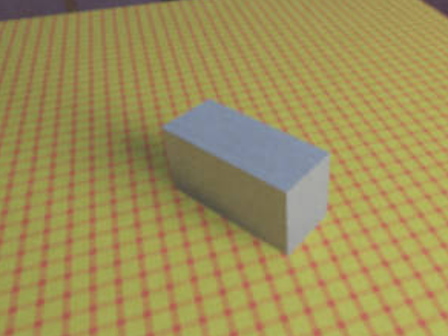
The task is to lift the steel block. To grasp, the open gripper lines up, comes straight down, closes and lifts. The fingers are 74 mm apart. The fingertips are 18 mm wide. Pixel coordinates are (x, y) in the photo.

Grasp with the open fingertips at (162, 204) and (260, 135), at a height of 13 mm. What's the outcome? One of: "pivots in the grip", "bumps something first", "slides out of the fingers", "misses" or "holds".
holds
